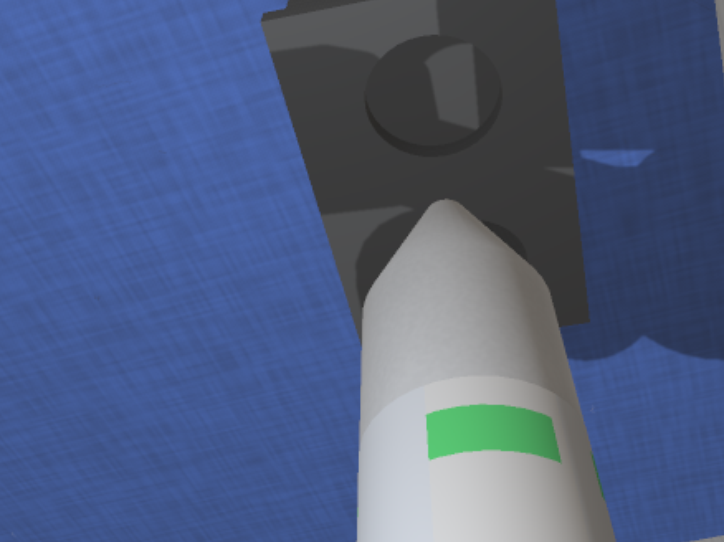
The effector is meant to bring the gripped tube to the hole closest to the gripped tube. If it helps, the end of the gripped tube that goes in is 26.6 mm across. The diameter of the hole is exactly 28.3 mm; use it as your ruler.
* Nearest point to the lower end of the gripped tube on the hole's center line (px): (445, 213)
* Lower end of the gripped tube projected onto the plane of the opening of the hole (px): (433, 101)
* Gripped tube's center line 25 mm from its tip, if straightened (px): (456, 323)
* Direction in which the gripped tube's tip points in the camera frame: [-0.01, -0.53, 0.85]

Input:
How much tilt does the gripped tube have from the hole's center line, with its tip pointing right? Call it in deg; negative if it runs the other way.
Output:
0
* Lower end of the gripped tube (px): (445, 215)
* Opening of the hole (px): (433, 98)
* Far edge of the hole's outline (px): (439, 156)
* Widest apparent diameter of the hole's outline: 138 px
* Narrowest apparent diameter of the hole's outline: 121 px

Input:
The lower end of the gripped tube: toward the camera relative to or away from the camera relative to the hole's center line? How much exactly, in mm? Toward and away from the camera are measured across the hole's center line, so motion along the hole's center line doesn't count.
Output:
0.6 mm away
